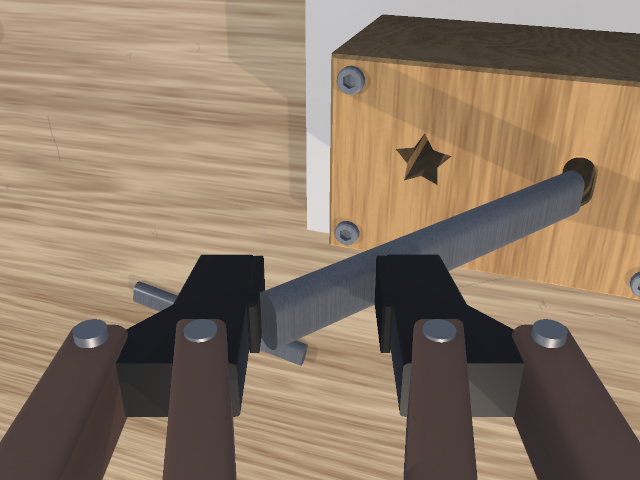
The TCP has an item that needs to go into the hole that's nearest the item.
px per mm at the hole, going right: 4.7

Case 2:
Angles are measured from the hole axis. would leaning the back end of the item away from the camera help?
yes

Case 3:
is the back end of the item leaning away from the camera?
no

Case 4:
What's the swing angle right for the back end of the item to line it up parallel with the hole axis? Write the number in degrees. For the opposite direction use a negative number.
33.5

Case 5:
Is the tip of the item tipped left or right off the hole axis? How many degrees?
33.5 degrees right
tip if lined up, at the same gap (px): [576, 192]
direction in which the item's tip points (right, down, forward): [0.80, -0.29, 0.52]
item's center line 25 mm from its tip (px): [495, 224]
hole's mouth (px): [576, 182]

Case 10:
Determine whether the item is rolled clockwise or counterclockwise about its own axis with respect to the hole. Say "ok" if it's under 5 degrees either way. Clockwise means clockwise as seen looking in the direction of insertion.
ok
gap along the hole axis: 5.9 mm
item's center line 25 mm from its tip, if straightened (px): [566, 246]
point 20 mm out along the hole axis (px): [574, 220]
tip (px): [571, 192]

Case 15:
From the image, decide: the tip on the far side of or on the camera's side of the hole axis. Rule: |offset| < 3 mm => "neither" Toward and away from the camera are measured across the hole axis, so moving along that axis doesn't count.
neither
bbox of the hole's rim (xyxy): [559, 158, 595, 205]
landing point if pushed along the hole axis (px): [571, 182]
